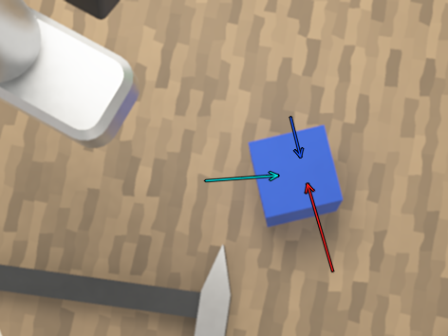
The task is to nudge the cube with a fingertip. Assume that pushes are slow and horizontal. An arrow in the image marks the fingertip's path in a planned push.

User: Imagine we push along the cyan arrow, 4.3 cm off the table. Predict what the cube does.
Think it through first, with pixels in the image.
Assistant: The push goes from (205, 180) to (277, 175).
In the image, it goes mostly right.
The center of mass is at (294, 178).
The push's line passes through the center of mass.
Pushing right, through the center of mass, slides it with almost no turn.
Answer: It slides along with almost no turn.
